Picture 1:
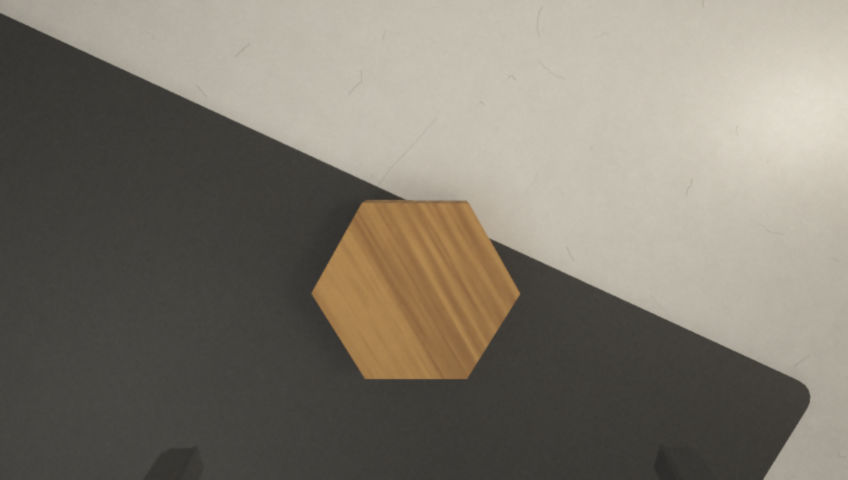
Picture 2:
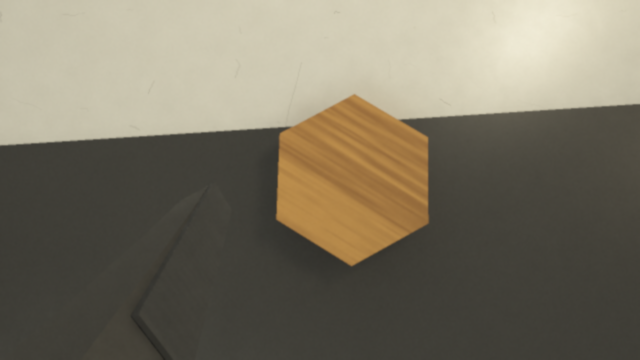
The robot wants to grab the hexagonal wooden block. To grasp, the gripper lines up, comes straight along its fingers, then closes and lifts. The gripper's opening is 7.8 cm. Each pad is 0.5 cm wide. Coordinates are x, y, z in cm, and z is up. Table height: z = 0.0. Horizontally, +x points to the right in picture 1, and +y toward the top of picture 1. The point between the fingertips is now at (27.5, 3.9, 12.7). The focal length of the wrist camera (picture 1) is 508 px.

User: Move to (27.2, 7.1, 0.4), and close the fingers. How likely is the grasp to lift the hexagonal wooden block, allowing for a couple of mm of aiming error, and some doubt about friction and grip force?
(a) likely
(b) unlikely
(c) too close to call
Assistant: c
